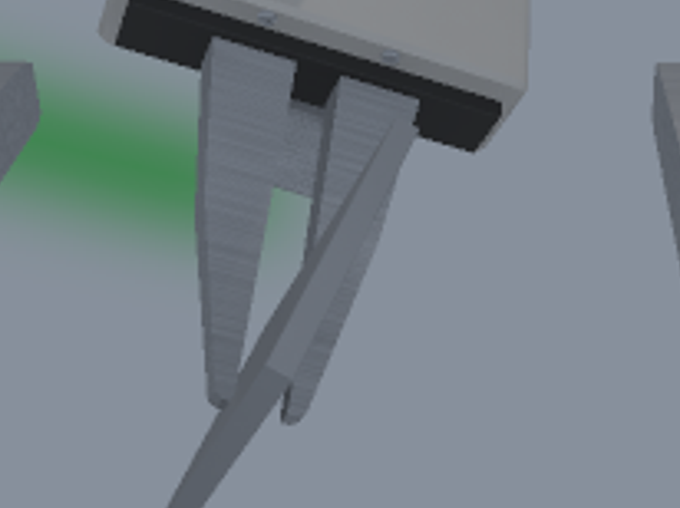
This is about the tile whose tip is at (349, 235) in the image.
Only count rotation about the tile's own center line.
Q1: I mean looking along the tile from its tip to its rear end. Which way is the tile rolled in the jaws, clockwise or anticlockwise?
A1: clockwise
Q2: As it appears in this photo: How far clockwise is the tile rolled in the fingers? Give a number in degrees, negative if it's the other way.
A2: +17
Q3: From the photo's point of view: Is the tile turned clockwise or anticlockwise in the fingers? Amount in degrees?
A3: 17° clockwise
